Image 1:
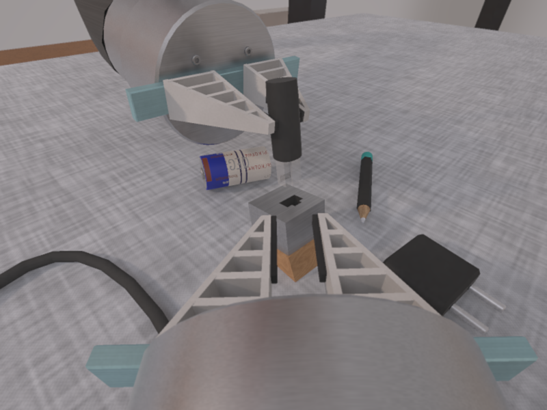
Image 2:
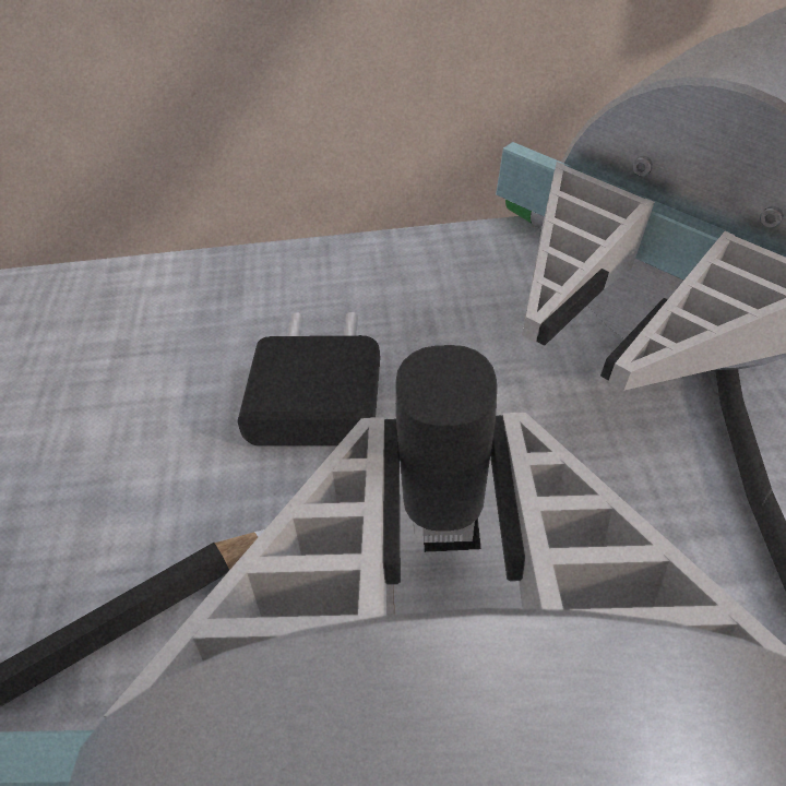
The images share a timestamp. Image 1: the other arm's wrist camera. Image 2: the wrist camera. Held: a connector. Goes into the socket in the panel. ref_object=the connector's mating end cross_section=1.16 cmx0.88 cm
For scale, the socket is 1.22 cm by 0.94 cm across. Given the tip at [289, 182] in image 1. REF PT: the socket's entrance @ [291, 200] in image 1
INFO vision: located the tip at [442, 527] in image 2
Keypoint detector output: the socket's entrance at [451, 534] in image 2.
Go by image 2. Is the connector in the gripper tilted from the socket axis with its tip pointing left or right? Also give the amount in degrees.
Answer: 0°
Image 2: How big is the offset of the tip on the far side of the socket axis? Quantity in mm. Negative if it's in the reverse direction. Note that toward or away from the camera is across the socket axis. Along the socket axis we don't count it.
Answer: -2.5
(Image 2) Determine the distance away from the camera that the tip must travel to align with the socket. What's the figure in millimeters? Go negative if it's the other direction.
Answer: +2.5
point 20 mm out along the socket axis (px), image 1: [288, 168]
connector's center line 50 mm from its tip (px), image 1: [281, 87]
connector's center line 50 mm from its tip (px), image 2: [445, 396]
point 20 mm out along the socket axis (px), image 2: [453, 496]
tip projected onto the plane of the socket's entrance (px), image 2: [442, 545]
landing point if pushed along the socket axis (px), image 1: [291, 198]
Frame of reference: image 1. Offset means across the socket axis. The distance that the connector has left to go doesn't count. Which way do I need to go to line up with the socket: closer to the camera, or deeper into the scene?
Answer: Closer to the camera.
